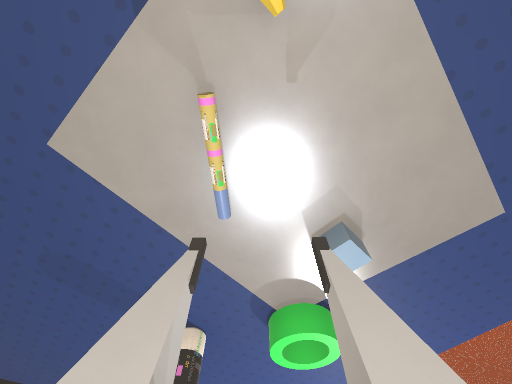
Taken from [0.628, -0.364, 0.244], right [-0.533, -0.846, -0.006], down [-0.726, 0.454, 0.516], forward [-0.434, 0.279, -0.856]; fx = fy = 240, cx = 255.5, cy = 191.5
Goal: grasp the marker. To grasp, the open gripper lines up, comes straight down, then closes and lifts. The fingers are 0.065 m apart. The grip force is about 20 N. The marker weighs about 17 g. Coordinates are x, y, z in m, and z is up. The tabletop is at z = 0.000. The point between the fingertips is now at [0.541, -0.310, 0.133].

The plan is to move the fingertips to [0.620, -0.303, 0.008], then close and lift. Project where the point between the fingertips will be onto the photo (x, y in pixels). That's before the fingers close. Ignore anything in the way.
[206, 96]

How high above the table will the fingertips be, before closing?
0.008 m

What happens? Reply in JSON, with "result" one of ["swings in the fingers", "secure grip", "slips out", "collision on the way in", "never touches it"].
{"result": "secure grip"}
